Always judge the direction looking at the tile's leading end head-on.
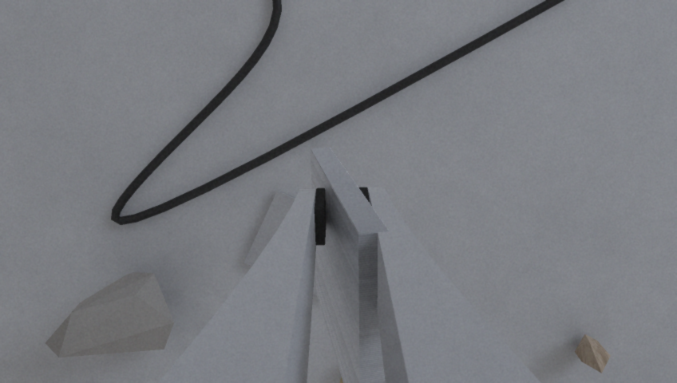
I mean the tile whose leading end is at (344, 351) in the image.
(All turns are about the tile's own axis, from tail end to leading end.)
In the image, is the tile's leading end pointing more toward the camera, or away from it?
Away

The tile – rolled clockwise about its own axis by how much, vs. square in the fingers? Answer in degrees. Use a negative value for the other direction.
11.4

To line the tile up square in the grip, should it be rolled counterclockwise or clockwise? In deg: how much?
11.4 degrees counterclockwise
